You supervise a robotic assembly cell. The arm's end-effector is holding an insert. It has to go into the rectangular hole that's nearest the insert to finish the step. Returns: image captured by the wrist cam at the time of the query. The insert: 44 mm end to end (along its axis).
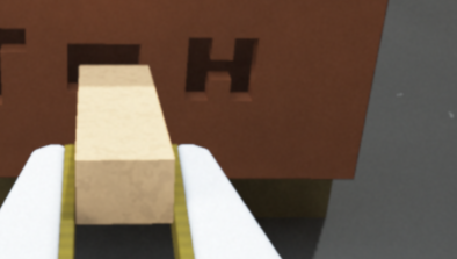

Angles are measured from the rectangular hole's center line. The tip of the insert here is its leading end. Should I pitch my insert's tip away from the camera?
No.
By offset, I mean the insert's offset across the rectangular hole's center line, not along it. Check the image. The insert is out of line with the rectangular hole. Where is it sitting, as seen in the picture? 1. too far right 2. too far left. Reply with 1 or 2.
1
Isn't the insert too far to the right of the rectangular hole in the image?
Yes
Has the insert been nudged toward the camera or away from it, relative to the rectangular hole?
Toward it
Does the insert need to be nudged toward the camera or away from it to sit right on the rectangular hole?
Away from it
